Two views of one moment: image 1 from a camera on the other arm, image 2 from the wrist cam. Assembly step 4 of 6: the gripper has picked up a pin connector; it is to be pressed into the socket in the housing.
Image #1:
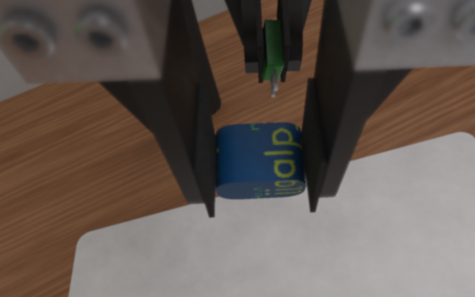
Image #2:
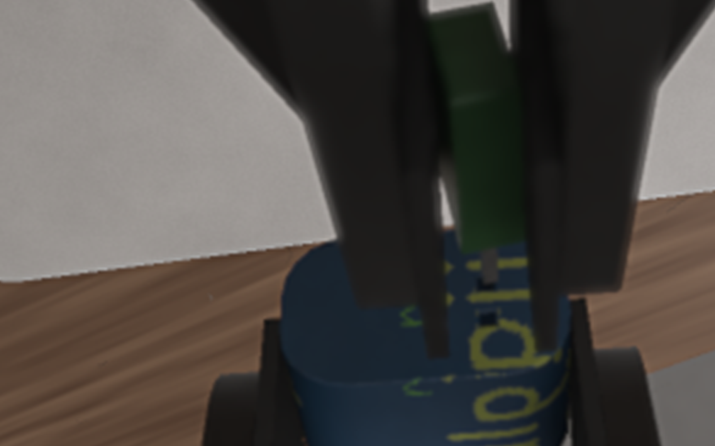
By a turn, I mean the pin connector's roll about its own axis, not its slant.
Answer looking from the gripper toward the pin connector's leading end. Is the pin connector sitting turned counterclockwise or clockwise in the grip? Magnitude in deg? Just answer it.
10 degrees counterclockwise

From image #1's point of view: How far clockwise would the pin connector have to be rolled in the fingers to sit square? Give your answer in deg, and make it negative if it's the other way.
-10

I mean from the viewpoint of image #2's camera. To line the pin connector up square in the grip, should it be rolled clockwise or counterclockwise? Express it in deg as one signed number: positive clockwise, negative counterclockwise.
10

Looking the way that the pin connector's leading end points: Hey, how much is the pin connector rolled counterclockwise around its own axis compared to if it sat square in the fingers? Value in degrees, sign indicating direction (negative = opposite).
10
